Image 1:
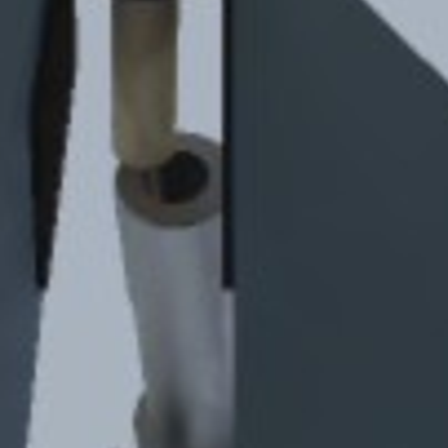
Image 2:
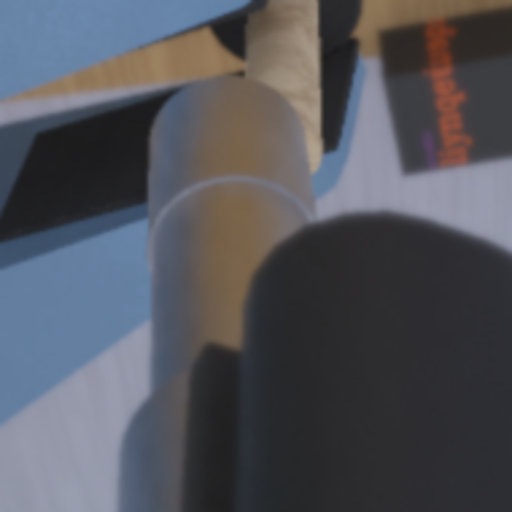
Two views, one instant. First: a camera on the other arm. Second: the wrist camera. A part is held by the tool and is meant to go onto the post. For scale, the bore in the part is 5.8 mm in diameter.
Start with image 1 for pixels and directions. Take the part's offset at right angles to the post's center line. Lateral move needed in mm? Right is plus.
-3 mm

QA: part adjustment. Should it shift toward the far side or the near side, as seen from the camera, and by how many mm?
Far side, 3 mm

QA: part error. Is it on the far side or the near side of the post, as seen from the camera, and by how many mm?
Near side, 3 mm

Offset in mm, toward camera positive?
3 mm

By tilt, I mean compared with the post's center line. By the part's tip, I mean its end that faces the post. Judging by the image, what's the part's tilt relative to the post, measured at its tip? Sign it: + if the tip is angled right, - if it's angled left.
-5°

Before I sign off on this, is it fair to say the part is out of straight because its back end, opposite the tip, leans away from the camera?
Yes

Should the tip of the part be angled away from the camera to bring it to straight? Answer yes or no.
yes
